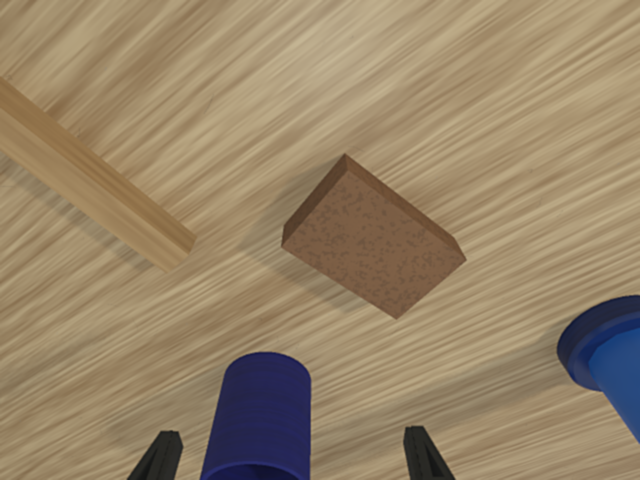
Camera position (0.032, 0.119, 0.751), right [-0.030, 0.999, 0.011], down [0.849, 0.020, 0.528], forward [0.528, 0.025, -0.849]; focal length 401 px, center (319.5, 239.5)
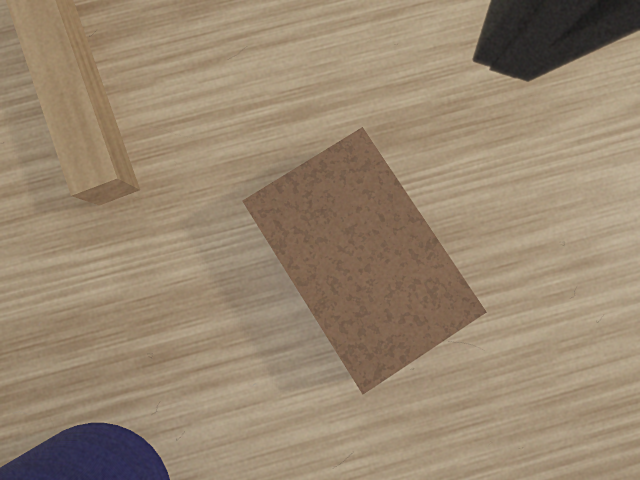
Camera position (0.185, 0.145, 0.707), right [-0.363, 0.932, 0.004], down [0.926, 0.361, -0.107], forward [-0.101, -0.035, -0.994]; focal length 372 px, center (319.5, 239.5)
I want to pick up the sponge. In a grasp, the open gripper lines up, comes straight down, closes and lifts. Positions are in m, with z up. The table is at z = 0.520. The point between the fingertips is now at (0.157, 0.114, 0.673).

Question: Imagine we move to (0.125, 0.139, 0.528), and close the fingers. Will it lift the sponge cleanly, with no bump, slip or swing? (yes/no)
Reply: no

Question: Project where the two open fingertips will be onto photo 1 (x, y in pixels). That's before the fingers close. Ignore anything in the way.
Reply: (285, 176) and (407, 174)

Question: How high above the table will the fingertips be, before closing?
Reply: 0.008 m

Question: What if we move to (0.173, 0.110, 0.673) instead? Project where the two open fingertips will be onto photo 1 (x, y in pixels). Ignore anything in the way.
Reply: (176, 465) and (385, 461)

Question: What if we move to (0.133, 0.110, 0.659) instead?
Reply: (168, 355) and (392, 351)

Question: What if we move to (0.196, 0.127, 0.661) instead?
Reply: (236, 468) and (416, 464)
